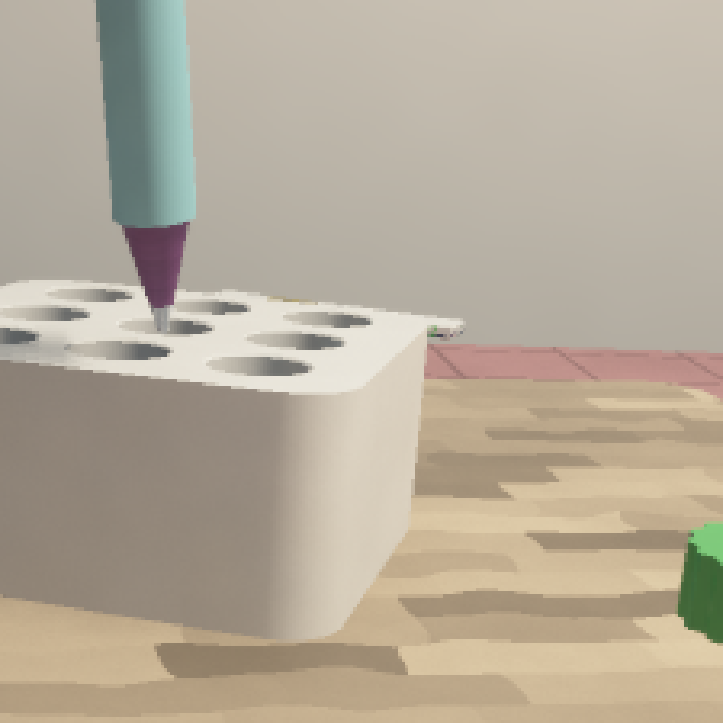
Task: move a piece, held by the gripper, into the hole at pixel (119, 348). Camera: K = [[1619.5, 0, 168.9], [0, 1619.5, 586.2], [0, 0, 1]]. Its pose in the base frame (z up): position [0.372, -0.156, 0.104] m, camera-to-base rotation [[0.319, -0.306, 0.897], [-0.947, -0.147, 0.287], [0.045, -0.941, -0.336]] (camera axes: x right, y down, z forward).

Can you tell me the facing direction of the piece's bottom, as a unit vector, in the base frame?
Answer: [0.17, -0.06, -0.98]
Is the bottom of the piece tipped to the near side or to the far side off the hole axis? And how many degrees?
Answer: 8° to the far side
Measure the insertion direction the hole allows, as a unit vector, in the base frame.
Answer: [0.00, 0.00, -1.00]
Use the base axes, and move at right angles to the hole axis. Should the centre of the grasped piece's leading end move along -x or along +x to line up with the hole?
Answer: +x
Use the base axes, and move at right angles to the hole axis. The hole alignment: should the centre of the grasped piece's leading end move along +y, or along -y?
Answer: +y
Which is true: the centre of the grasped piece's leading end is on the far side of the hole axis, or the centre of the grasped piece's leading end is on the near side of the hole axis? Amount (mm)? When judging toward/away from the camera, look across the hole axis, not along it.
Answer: Hard to tell from this view: somewhere between 9.0 mm to the near side and 4.0 mm to the far side. I'd look again from closer, or from another side.
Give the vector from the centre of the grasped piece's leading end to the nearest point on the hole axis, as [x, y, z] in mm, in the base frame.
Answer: [3.8, 9.7, 0.0]
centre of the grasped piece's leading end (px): (163, 332)
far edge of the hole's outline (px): (120, 338)
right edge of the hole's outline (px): (170, 351)
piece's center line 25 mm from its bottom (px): (153, 194)
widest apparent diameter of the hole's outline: 103 px
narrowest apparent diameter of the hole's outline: 20 px
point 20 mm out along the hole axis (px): (122, 239)
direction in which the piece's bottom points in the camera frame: [0.06, 0.88, 0.46]
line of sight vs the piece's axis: 71°
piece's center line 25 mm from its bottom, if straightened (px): (169, 190)
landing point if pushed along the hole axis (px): (161, 358)
